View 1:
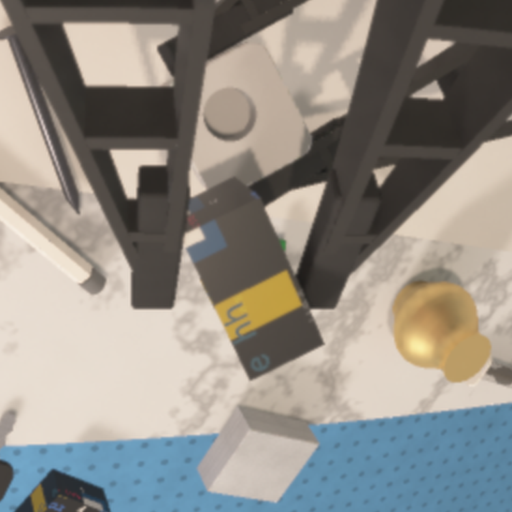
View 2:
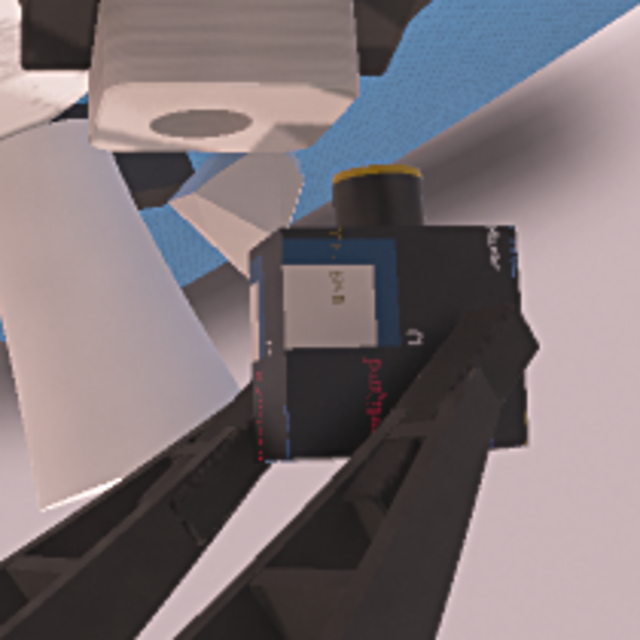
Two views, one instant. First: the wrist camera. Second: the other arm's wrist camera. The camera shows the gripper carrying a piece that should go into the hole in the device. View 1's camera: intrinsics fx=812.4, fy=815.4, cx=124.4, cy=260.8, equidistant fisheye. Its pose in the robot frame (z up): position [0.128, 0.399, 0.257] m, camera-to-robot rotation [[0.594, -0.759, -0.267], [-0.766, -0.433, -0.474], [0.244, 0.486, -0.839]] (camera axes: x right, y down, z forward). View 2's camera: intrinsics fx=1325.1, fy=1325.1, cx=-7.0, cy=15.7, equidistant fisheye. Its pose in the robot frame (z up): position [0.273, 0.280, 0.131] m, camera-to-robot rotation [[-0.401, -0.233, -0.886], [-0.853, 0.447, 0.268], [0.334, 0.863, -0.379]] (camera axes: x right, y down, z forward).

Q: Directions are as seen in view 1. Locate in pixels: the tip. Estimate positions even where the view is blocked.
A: (225, 248)
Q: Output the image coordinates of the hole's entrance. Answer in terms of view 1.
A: (230, 114)
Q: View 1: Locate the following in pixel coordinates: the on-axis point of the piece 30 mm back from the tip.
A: (247, 281)
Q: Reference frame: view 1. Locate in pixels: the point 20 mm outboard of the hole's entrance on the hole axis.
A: (245, 120)
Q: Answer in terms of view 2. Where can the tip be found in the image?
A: (376, 174)
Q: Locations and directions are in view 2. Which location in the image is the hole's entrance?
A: (200, 124)
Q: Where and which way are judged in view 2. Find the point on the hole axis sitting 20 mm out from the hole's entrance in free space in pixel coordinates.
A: (205, 287)
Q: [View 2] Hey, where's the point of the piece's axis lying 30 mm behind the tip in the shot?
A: (387, 395)
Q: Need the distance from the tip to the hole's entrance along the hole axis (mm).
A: 2.4 mm
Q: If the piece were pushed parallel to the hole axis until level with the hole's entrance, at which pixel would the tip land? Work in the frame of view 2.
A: (374, 157)
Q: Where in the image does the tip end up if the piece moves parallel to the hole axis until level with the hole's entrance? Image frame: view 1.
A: (223, 246)
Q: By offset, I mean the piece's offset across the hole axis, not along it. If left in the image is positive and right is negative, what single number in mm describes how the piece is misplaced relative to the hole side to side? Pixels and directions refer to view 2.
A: -22.3 mm
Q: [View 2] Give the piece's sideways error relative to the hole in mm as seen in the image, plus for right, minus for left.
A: +22.3 mm
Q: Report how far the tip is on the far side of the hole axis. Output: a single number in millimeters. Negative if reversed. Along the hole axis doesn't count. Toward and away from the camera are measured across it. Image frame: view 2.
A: 22.0
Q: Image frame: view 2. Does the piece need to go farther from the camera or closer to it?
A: Closer to the camera, by 22.0 mm.
